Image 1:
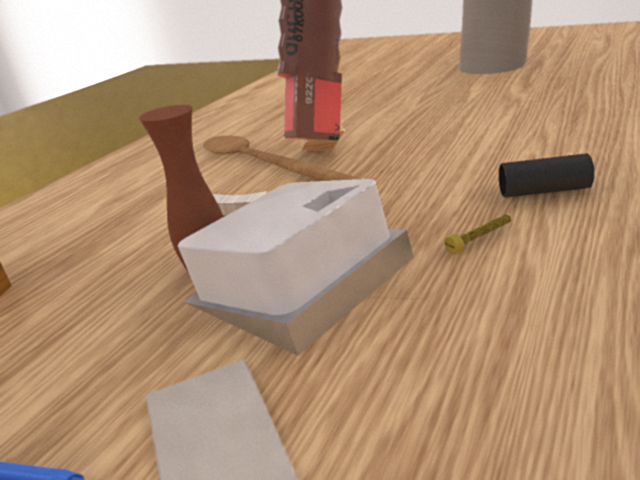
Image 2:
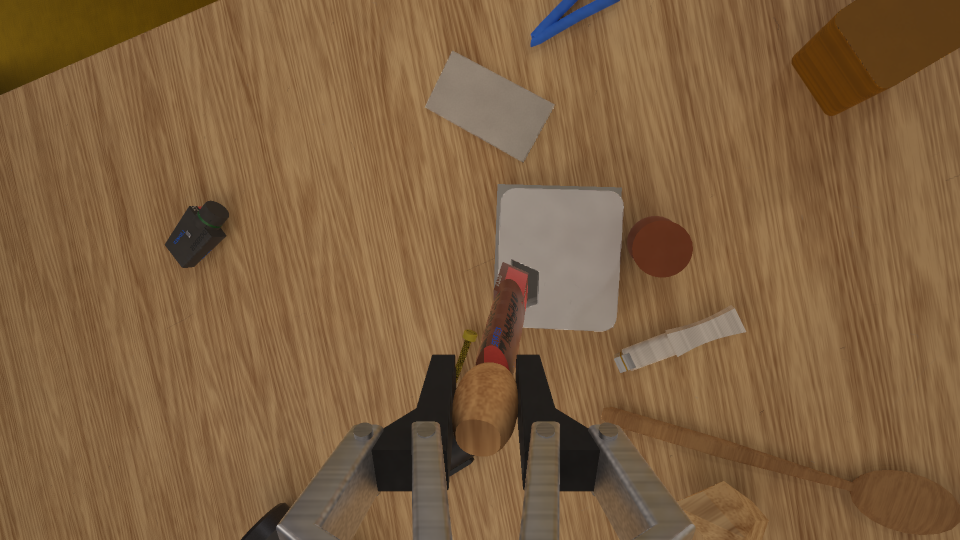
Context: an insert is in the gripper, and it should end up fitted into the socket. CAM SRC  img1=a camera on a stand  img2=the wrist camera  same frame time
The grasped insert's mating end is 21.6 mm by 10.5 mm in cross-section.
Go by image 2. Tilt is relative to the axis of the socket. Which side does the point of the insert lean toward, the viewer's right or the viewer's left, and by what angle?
The viewer's right, 5°
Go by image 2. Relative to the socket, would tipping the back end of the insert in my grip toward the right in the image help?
Yes
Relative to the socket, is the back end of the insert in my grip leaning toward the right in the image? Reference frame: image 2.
No
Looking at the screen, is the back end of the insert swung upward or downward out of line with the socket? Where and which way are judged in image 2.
downward
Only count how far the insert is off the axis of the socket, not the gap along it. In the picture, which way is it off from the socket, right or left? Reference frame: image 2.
left
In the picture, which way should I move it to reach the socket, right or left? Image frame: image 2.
right
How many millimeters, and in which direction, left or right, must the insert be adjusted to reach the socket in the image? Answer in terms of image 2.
3.7 mm, right
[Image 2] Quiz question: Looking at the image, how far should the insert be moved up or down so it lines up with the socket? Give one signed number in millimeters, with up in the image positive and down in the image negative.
-4.4 mm
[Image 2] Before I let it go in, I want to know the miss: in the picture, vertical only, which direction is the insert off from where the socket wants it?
Up
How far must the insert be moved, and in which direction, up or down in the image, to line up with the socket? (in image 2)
4.4 mm down
